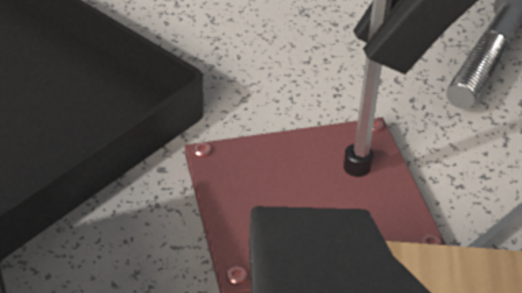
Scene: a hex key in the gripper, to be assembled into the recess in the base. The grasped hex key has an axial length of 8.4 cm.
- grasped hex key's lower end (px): [361, 152]
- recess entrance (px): [359, 151]
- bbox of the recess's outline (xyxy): [351, 146, 367, 157]
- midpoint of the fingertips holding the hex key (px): [379, 52]
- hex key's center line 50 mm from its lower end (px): [377, 35]
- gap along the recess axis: 3.1 mm
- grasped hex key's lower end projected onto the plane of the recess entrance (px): [360, 158]
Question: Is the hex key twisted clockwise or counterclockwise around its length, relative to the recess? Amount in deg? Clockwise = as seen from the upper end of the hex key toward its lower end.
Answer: Unclear from this view: somewhere between 27 degrees clockwise and 4 degrees counterclockwise. A closer look or another angle would help.
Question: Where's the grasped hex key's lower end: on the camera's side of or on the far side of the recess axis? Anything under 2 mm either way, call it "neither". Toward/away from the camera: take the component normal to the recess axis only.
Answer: camera's side
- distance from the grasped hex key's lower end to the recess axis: 3.5 mm
